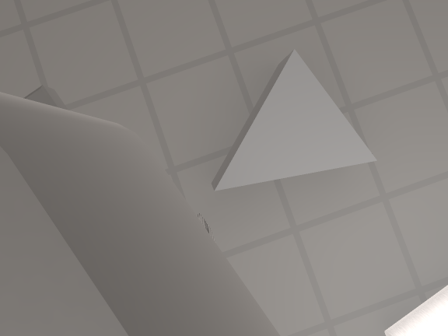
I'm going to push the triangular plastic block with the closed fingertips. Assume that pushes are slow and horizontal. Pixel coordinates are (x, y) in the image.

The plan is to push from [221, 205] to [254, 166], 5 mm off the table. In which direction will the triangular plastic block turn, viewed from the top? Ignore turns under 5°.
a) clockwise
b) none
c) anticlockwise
a
